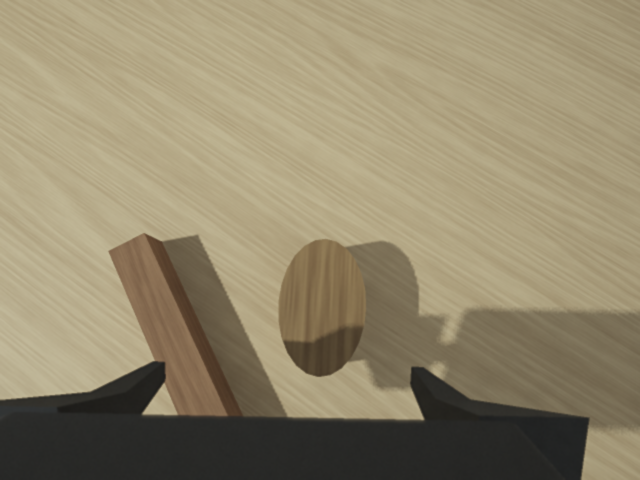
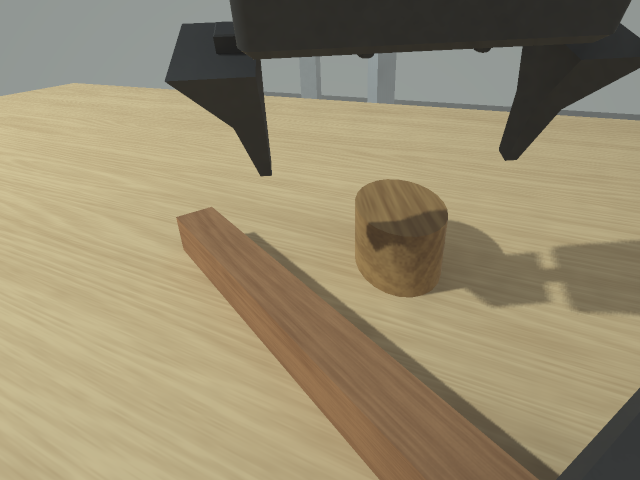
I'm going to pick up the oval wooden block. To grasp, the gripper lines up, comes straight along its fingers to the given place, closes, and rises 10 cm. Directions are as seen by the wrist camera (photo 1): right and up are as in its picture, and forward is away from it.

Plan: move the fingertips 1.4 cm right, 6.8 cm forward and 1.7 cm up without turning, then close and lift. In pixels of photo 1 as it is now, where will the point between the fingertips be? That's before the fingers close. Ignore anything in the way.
[321, 298]

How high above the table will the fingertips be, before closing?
0.5 cm

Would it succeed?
Yes

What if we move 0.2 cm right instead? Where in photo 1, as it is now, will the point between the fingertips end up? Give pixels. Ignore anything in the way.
[292, 373]

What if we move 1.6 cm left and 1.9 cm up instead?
[248, 325]
